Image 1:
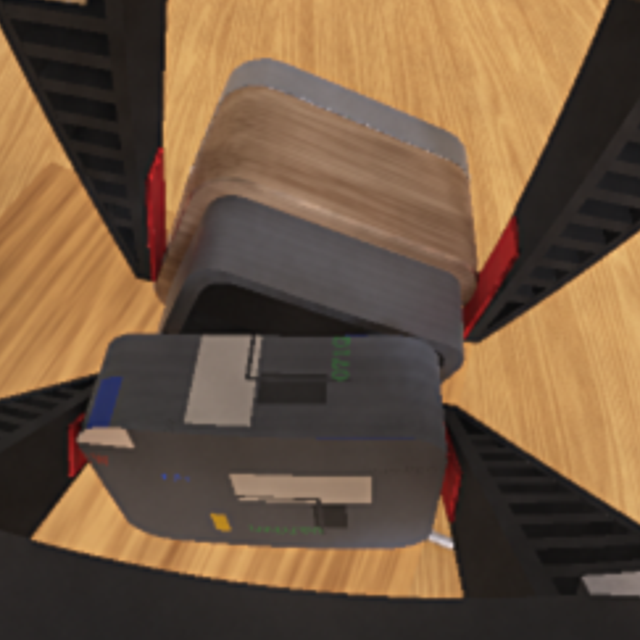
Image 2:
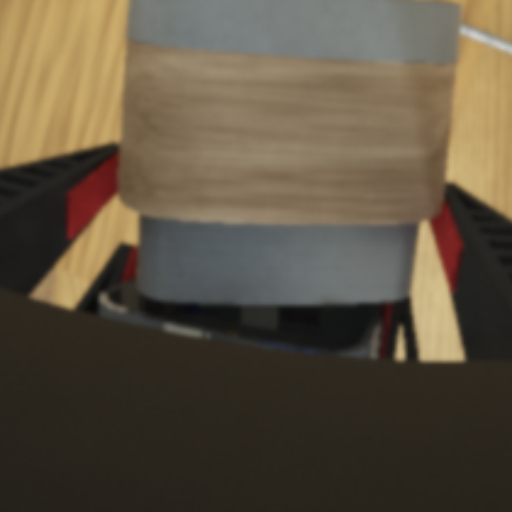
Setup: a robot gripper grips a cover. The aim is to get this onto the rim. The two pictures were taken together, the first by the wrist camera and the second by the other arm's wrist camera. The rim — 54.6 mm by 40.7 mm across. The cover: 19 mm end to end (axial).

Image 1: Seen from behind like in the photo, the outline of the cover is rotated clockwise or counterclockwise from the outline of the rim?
counterclockwise
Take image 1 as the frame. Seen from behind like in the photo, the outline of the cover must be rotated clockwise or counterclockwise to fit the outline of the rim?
clockwise
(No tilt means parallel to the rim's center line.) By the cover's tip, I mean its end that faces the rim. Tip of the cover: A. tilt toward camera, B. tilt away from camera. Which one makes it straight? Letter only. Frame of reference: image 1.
A
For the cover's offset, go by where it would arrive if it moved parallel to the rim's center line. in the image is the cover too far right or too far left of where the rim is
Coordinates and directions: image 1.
too far left
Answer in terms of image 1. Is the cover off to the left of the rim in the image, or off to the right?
It's off to the left.
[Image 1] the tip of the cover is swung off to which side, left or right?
left
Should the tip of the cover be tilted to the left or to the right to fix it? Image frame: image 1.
The tip should be tilted to the right.
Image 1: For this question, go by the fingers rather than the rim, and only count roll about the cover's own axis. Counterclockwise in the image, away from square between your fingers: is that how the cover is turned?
Yes
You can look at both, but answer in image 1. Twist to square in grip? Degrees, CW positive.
+5°
